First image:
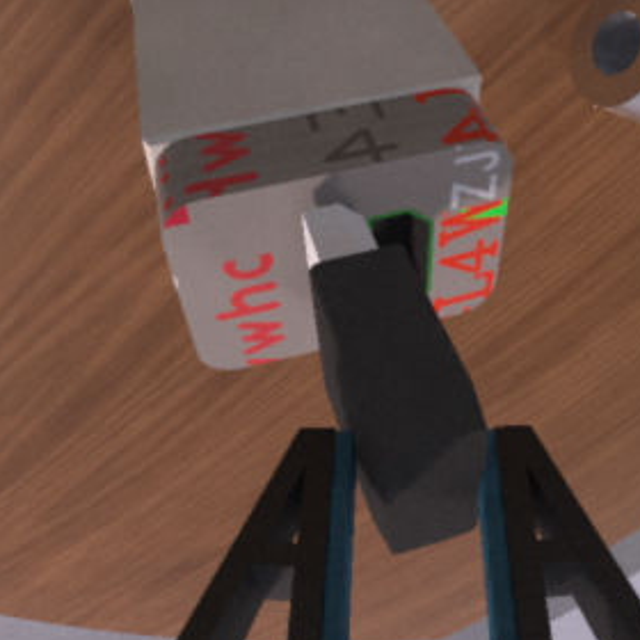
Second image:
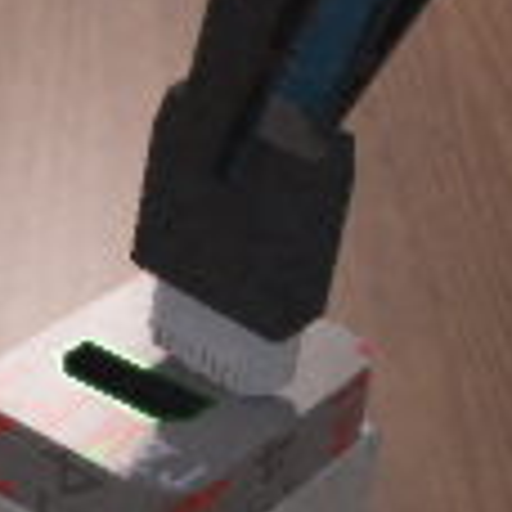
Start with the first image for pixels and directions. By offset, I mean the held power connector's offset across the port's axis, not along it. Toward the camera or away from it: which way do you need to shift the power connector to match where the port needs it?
Away

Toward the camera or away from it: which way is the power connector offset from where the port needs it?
Toward

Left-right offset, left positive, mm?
9.2 mm

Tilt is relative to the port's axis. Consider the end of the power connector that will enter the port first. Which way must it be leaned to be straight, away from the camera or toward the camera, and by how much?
Toward the camera, 5°

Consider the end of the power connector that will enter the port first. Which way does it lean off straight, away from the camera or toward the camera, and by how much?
Away from the camera, 5°

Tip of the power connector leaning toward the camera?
No
